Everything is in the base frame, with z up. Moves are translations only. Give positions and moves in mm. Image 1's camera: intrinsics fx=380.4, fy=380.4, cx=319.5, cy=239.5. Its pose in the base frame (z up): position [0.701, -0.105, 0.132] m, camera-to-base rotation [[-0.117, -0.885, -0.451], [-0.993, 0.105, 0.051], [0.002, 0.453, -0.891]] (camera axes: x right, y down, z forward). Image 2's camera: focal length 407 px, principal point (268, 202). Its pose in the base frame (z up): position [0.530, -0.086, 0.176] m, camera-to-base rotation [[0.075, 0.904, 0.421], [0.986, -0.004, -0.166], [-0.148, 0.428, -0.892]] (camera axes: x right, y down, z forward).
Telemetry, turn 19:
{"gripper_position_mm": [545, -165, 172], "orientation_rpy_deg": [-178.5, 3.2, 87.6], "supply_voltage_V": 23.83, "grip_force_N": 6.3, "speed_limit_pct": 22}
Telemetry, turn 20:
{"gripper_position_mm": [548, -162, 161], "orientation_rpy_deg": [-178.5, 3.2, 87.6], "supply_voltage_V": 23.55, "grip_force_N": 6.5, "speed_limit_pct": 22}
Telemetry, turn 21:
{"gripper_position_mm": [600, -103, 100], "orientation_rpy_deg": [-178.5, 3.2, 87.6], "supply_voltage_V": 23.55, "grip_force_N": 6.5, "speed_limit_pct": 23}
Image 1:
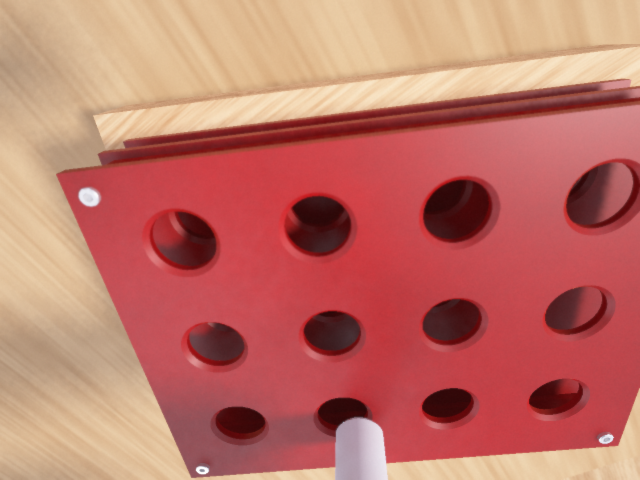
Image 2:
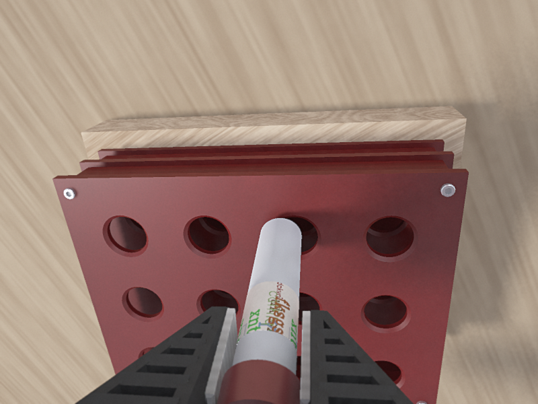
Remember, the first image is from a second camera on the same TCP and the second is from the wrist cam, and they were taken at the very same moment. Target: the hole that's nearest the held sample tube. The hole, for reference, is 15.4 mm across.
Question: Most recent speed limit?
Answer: 23%
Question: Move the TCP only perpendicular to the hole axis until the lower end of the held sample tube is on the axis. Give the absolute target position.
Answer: [603, -99, 100]
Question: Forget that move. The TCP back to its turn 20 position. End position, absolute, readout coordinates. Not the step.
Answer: [548, -162, 161]
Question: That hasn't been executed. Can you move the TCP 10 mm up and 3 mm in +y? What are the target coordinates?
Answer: [600, -100, 110]
